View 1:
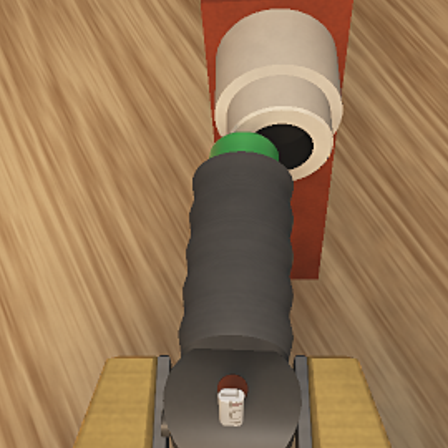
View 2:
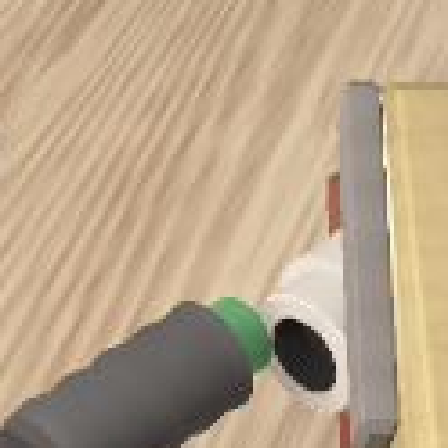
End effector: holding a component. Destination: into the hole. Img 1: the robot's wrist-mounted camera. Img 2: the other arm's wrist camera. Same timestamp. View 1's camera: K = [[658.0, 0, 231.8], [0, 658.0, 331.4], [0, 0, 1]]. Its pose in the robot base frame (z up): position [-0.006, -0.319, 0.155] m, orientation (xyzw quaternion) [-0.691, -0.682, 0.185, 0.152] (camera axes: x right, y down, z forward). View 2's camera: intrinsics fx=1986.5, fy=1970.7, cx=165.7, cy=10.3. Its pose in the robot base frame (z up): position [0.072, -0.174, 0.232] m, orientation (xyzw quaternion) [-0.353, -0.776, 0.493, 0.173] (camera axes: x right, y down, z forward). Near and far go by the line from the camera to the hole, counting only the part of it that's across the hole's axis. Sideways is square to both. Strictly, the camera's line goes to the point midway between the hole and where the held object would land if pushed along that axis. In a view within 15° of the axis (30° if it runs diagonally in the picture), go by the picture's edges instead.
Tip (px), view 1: (244, 155)
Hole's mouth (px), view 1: (279, 148)
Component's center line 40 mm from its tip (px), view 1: (233, 394)
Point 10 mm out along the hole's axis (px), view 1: (281, 196)
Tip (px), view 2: (243, 332)
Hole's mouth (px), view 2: (303, 355)
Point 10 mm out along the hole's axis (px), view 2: (253, 393)
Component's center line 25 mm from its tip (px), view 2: (101, 427)
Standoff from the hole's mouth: 5 mm
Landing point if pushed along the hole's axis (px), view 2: (269, 314)
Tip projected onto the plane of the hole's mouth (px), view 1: (244, 131)
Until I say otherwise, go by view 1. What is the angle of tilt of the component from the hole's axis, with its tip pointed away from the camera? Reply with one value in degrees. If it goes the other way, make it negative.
-0.4
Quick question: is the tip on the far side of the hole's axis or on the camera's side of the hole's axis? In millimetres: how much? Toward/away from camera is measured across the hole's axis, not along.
Camera's side, 4 mm
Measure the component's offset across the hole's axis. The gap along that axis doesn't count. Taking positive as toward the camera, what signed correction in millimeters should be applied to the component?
-4 mm
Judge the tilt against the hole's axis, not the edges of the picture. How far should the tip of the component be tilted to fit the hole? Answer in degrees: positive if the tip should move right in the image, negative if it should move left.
-2.6°
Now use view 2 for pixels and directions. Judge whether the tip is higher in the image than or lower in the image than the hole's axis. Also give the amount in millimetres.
Higher, 7 mm
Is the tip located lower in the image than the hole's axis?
No
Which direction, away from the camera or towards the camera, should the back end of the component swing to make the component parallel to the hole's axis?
Towards
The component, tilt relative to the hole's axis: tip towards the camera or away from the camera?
Towards
